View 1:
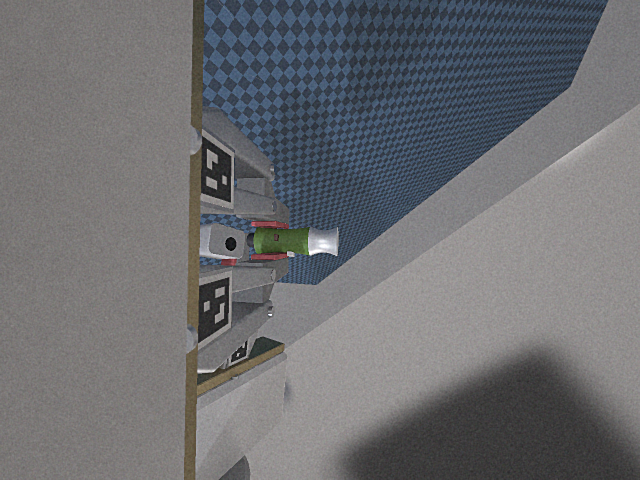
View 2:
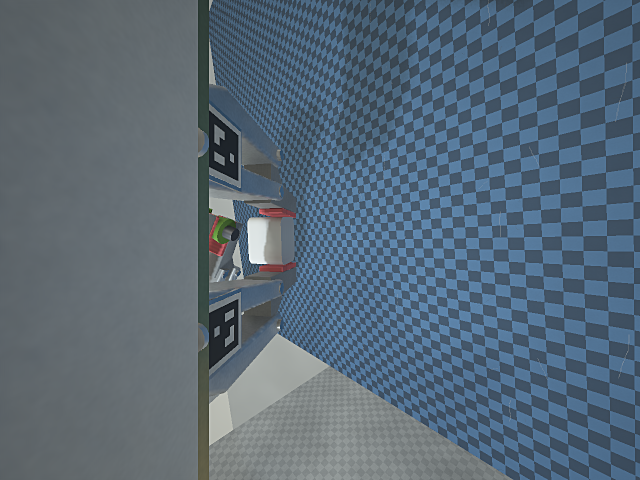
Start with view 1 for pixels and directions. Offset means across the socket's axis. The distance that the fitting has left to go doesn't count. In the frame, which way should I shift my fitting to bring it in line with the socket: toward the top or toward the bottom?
bottom
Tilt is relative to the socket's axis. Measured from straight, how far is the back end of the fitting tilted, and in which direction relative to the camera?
20°, away from the camera
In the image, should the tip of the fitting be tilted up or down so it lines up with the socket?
down
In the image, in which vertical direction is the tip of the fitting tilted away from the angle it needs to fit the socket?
Up
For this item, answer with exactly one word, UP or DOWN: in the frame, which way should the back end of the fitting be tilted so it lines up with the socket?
UP
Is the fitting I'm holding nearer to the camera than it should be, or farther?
It's farther than it should be.
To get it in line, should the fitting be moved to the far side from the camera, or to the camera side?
To the camera side, 0.9 mm.
